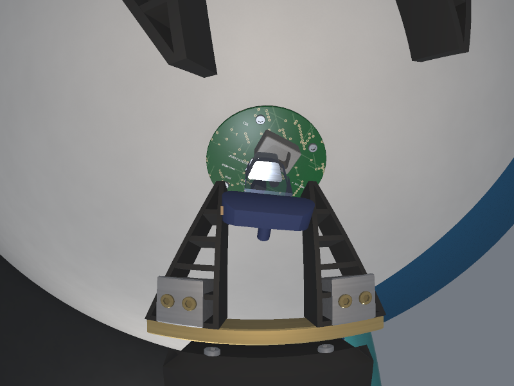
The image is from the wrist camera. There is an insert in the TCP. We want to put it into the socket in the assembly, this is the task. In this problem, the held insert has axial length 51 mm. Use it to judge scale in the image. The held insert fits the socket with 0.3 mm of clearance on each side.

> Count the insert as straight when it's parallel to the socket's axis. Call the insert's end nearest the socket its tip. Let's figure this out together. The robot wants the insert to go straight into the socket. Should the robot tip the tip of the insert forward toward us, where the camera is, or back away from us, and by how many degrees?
Forward toward us, 5 degrees.

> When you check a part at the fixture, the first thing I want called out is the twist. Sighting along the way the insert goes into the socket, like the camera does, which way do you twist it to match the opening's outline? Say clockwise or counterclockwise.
clockwise

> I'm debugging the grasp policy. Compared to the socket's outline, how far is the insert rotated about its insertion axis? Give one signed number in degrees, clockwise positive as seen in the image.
-22°

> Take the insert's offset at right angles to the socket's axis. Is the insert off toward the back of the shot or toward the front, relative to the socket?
Toward the front

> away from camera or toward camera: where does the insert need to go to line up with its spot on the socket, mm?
away from camera, 1.0 mm

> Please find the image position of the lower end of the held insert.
(265, 160)

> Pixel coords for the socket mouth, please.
(277, 156)

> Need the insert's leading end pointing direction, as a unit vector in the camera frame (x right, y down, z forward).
[0.02, -0.53, 0.85]

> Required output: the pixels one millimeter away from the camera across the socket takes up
1.5

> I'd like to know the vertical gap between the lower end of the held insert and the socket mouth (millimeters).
6.0 mm

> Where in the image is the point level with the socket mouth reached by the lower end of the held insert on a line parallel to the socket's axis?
(265, 155)

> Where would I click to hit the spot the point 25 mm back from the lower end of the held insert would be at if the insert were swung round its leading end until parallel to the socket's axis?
(266, 187)

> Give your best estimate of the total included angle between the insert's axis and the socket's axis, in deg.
5°

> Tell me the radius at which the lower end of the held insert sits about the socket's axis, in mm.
7.0 mm
